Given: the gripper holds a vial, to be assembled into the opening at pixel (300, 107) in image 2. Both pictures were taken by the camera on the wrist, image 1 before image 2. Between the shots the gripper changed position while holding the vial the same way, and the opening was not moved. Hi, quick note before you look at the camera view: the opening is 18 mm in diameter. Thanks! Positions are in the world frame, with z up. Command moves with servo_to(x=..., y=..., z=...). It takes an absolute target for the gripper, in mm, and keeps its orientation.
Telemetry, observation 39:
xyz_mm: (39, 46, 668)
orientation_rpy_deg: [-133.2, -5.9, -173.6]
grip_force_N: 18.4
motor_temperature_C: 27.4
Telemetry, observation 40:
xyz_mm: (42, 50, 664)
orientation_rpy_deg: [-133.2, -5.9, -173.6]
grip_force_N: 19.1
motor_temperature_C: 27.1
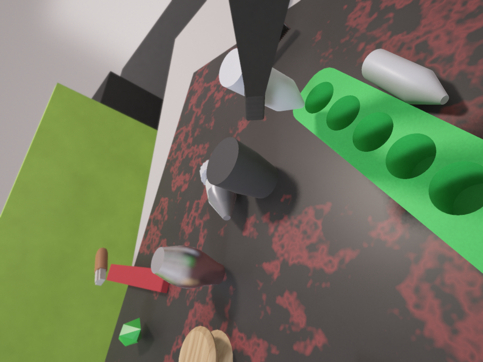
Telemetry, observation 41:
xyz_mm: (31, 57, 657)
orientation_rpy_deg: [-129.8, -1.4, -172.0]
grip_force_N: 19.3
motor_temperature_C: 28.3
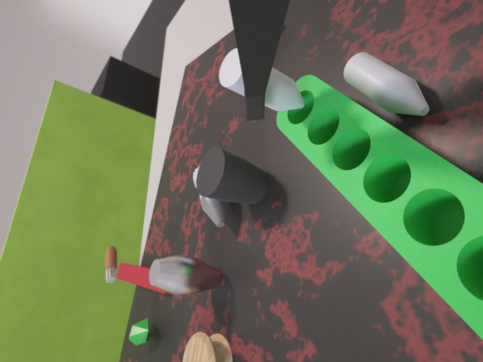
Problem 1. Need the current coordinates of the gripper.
(31, 57, 657)
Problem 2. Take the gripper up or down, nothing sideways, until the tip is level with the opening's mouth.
servo_to(x=31, y=57, z=657)
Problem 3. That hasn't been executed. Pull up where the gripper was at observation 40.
(42, 50, 664)
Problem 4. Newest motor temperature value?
28.3 C
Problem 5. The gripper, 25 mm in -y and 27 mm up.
servo_to(x=31, y=32, z=684)
